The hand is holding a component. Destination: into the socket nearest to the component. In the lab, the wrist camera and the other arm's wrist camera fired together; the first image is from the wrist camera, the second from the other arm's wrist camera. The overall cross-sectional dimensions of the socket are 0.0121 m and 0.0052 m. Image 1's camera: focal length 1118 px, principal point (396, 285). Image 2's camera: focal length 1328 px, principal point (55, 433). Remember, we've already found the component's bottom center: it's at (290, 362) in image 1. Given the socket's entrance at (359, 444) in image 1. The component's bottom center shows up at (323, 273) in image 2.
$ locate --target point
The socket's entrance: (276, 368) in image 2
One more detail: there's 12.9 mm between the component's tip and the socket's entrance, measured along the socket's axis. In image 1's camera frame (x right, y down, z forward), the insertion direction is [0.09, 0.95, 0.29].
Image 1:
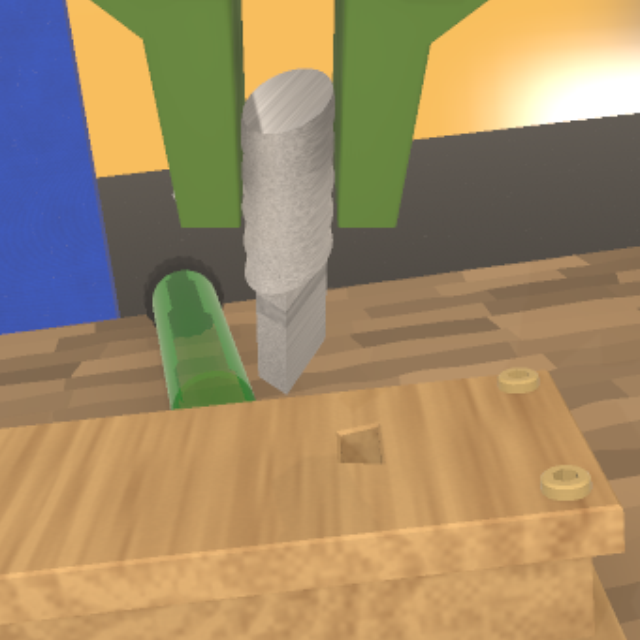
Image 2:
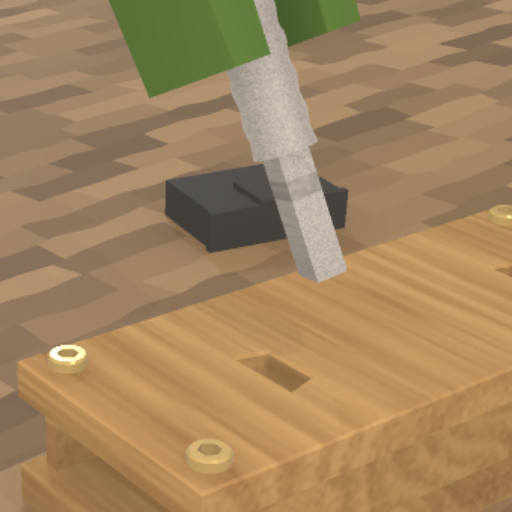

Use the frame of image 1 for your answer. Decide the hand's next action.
Swing the component's top 5 deg left and 25 deg farther from the camera, pivoting on its bottom. Turn it 27 deg counterclockwise, as seen from its top. Shift the component 7.9 mm right. Then guide it straight in.
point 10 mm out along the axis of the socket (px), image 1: (352, 375)
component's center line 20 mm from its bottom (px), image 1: (289, 244)
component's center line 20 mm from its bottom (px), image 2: (281, 140)
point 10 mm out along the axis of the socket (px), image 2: (281, 306)
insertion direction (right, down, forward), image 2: [0.02, 0.86, 0.52]
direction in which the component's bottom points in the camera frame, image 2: [0.34, 0.92, 0.21]
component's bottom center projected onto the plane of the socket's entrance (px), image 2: (316, 353)
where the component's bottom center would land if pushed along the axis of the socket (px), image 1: (301, 451)
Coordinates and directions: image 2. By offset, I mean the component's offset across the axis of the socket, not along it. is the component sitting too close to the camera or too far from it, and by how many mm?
too far from the camera, 5.6 mm
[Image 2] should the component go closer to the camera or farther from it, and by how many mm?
closer to the camera, 5.6 mm
